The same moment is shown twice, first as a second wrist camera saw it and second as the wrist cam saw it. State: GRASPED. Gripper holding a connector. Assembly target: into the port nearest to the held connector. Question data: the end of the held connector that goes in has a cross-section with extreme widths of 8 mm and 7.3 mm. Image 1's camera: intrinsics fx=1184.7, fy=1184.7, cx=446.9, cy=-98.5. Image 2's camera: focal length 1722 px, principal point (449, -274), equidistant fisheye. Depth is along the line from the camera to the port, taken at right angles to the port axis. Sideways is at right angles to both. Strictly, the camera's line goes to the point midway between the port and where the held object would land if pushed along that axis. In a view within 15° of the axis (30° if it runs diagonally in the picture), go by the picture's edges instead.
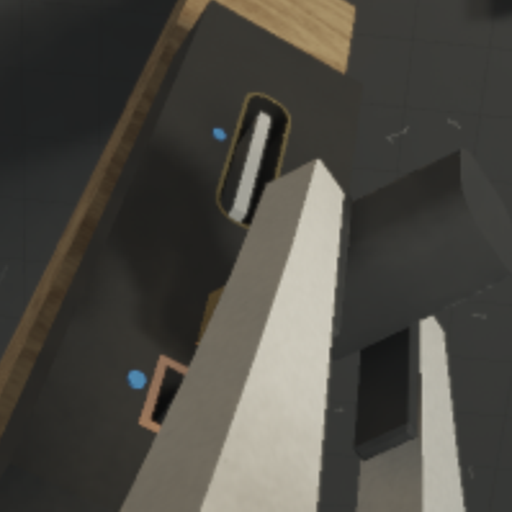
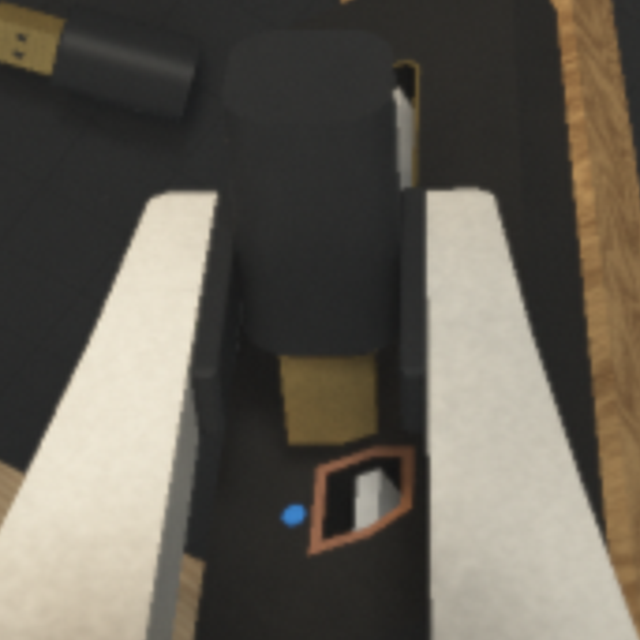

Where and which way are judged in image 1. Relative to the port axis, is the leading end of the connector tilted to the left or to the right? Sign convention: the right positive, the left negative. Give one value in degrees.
-26
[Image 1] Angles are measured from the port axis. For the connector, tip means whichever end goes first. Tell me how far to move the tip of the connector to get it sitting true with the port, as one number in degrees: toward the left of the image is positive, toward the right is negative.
-26°
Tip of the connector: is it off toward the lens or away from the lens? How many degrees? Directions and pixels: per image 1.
Toward the lens, 8°
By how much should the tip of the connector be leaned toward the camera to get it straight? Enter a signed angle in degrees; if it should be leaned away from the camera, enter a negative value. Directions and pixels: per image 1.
-8°
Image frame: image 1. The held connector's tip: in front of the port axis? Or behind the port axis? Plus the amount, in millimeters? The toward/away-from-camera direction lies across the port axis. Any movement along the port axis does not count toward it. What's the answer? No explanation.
behind, 5.2 mm
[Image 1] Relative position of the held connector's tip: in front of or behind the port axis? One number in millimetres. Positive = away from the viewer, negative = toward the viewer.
5.2
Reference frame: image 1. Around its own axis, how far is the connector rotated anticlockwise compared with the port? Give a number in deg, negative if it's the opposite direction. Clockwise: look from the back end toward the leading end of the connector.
1
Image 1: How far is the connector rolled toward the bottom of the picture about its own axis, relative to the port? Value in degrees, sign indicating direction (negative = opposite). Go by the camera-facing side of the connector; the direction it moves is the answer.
1
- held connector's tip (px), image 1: (219, 340)
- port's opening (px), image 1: (188, 406)
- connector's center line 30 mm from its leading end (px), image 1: (449, 228)
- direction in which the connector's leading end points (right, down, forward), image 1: [-0.87, 0.47, 0.17]
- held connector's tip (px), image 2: (334, 412)
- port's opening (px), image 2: (362, 493)
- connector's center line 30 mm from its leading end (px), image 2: (312, 127)
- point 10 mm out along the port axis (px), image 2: (301, 420)
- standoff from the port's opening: 5.2 mm
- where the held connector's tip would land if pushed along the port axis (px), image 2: (364, 449)
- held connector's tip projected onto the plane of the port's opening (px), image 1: (197, 371)
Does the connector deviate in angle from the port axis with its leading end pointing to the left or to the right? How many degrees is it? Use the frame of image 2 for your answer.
left, 23°
